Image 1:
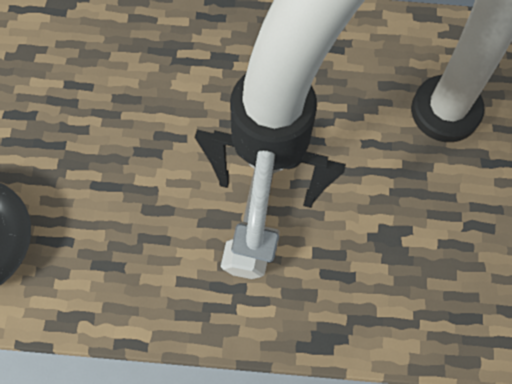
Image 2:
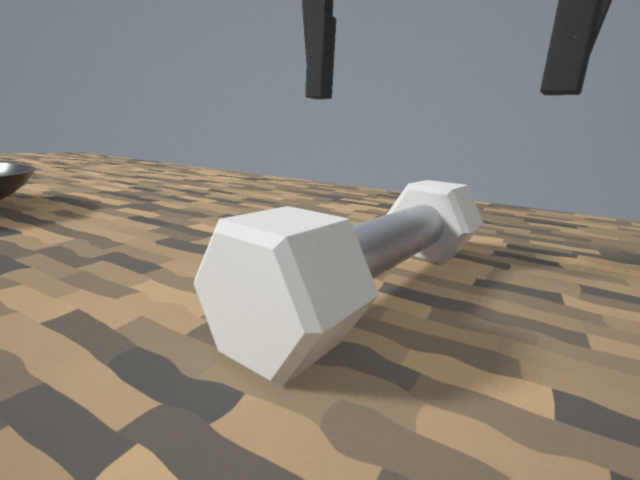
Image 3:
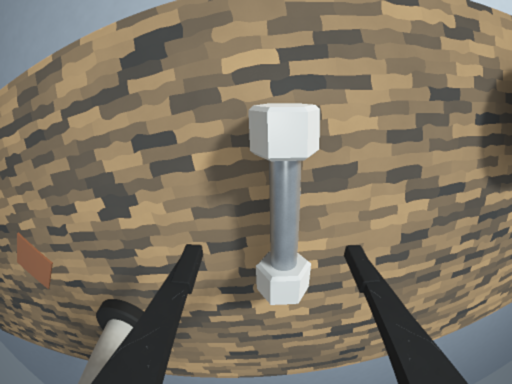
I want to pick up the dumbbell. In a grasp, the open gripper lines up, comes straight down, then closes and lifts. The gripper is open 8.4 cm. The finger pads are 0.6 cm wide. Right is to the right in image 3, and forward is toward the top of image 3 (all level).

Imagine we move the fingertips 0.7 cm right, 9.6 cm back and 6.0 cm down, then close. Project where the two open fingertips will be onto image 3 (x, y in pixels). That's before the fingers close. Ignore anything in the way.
[232, 292] and [316, 291]

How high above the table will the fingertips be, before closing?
2.4 cm

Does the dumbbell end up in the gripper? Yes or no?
No

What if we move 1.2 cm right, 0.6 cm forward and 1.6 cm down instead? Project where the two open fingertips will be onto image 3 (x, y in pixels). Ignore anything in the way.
[225, 228] and [356, 228]

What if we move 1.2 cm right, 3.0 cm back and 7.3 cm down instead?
[235, 229] and [329, 230]
